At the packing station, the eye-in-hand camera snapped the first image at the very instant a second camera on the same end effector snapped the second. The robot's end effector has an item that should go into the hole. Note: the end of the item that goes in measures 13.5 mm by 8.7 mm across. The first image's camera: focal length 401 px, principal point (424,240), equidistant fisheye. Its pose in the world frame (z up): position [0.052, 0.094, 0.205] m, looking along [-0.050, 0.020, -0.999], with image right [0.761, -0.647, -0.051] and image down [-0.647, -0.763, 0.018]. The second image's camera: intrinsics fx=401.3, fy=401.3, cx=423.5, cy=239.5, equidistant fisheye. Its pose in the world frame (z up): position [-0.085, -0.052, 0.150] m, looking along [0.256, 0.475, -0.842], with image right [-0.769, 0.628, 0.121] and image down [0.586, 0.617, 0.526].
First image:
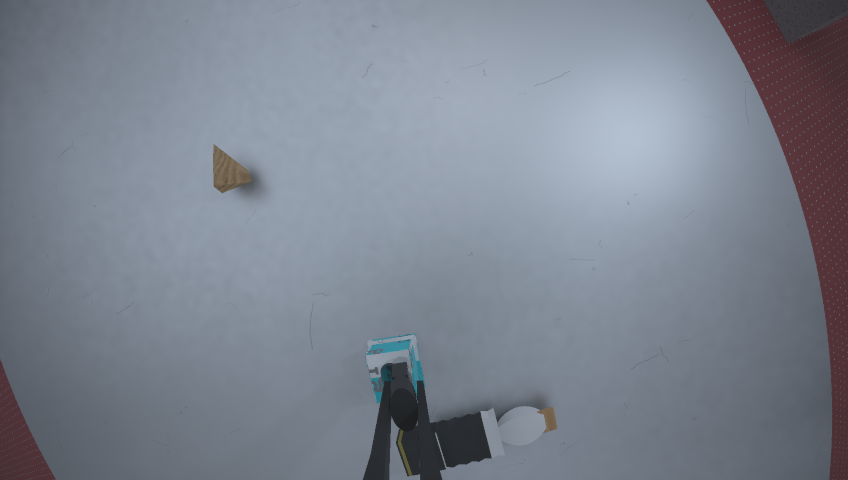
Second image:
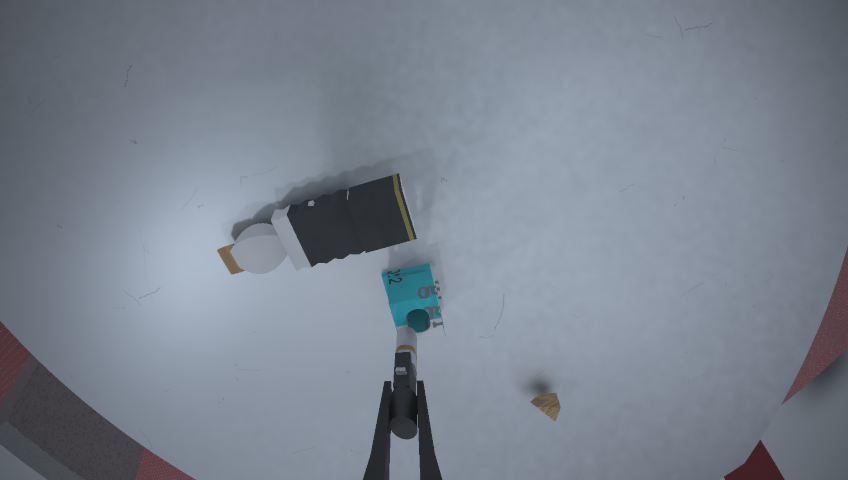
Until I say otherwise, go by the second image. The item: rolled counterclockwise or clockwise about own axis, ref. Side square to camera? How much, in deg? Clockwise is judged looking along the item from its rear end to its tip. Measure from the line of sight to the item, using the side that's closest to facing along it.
Counterclockwise, 11°
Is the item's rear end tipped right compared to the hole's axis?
No
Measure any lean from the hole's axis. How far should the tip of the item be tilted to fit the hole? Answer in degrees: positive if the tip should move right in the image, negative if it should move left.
-7°
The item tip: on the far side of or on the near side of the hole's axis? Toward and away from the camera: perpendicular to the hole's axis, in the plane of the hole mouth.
Far side
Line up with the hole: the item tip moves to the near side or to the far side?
Near side
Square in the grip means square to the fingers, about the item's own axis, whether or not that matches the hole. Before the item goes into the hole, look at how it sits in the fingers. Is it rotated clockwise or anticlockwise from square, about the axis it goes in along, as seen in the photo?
It's rotated anticlockwise from square.
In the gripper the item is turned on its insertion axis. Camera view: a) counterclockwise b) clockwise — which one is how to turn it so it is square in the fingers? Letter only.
b
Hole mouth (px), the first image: (391,377)
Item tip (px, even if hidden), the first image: (402,368)
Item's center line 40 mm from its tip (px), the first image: (403,400)
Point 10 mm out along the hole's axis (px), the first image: (389,384)
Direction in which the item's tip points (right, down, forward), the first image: [-0.07, 0.00, 1.00]
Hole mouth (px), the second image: (418,321)
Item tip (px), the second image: (407,336)
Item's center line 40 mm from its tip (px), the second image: (404,408)
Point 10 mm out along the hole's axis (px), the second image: (420,336)
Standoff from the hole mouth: 3.7 mm
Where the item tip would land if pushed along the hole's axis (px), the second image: (406,330)
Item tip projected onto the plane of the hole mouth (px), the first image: (402,366)
